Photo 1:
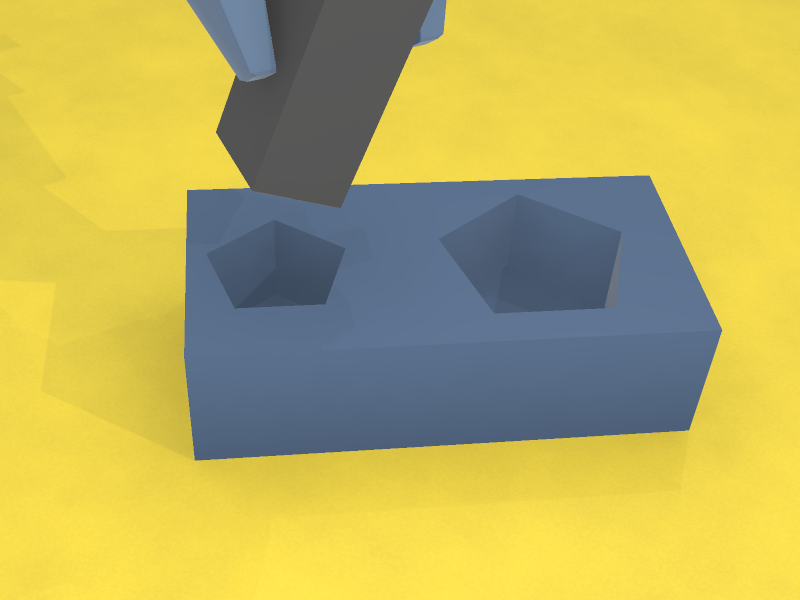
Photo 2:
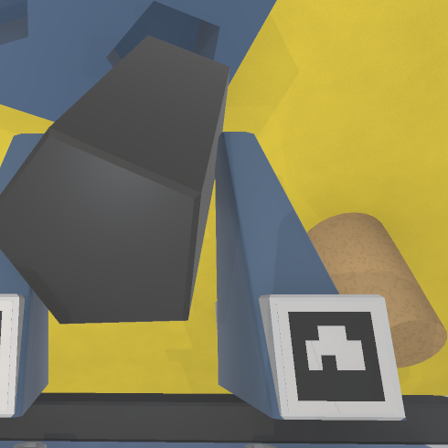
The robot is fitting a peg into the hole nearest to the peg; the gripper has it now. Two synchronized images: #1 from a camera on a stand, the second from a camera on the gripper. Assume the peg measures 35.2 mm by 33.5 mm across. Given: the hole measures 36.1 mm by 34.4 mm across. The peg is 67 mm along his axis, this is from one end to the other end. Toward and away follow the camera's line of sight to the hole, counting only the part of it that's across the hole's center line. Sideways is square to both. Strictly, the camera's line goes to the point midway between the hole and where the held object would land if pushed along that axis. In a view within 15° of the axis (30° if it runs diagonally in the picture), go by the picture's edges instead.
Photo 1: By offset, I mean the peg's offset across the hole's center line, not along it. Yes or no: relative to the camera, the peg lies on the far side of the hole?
Yes
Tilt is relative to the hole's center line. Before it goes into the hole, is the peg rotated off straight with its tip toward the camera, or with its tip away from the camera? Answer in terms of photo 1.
It's rotated with its tip toward the camera.
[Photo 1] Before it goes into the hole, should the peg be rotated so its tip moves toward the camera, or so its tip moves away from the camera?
It should be rotated so its tip moves away from the camera.
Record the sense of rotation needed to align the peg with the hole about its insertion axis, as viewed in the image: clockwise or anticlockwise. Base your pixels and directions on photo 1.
clockwise
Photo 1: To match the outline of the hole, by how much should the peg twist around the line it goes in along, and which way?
Clockwise, 4°.
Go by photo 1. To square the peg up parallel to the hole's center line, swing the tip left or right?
Right
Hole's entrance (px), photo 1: (277, 265)
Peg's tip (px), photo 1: (287, 163)
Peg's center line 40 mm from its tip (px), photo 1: (345, 20)
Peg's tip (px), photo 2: (167, 102)
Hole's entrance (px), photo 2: (165, 59)
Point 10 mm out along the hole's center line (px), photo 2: (170, 71)
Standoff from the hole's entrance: 0.0304 m
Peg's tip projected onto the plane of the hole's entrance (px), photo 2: (153, 62)
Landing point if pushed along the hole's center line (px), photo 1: (289, 260)
